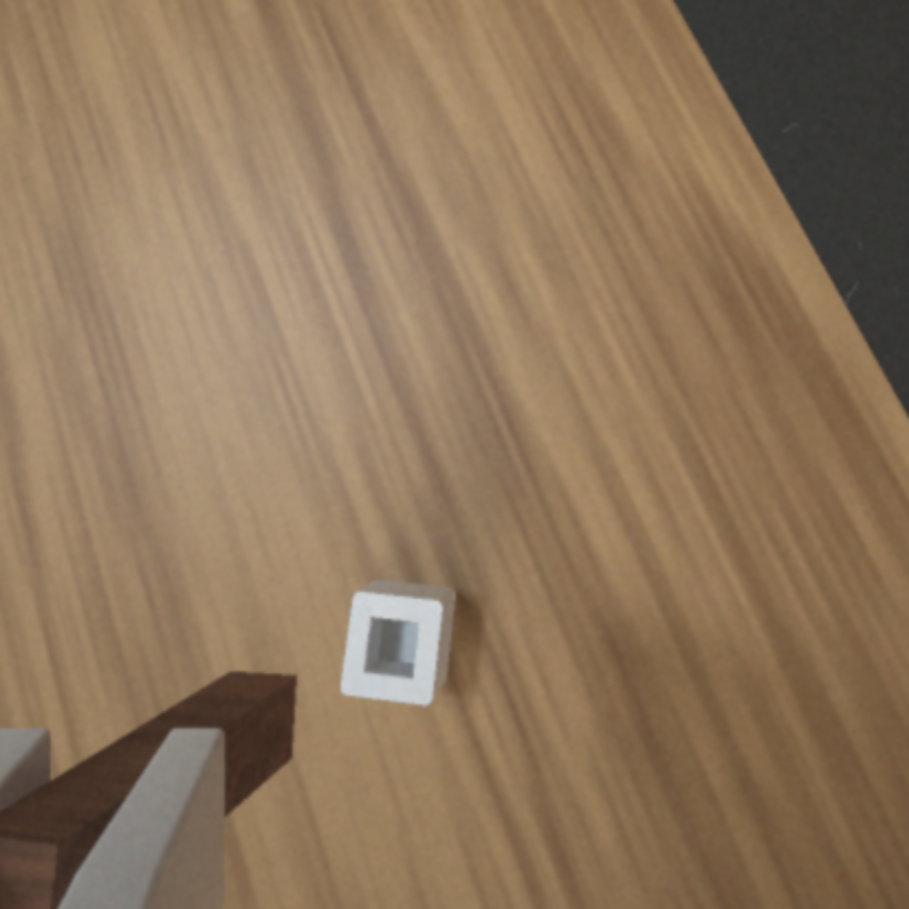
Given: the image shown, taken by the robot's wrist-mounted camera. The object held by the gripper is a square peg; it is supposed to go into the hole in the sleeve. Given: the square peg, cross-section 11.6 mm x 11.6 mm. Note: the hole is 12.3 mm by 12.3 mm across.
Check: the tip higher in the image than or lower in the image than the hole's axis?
Higher
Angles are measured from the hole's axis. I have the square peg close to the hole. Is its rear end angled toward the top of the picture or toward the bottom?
Bottom
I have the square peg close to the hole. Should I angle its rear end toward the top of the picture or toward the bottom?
Top
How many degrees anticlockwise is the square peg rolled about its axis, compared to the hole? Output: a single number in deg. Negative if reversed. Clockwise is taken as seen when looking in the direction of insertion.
5
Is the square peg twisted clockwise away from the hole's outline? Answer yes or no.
No
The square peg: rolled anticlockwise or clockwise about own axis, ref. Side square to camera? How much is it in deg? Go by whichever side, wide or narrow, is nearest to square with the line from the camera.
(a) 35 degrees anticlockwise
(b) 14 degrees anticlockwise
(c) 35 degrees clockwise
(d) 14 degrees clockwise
c
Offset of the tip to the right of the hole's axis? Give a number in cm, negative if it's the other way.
0.2
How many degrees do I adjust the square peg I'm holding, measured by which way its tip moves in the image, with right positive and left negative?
-6°
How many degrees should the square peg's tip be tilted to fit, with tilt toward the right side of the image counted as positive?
-6°
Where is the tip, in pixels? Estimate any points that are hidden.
(260, 713)
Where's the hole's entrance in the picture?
(391, 647)
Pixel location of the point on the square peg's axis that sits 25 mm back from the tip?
(161, 787)
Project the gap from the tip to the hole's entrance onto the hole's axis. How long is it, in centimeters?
8.3 cm
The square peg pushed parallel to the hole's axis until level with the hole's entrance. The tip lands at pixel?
(402, 599)
